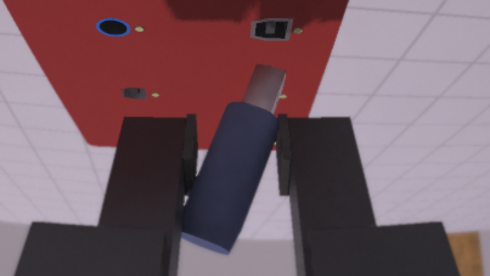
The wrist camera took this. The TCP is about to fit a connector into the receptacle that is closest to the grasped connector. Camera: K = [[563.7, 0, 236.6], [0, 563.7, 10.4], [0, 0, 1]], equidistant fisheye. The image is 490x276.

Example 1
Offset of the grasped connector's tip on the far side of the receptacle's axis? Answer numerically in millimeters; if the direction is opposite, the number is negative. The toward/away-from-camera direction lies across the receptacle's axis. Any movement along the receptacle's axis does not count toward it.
+2
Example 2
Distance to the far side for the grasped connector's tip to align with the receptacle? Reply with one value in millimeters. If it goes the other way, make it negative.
-2
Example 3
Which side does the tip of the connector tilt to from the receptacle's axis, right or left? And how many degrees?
right, 20 deg
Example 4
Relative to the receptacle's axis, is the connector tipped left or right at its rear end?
left
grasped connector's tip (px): (270, 73)
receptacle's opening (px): (270, 29)
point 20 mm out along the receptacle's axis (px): (273, 104)
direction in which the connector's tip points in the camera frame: [0.35, -0.79, 0.51]
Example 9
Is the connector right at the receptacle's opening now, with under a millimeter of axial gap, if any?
no
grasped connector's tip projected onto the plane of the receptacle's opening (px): (269, 33)
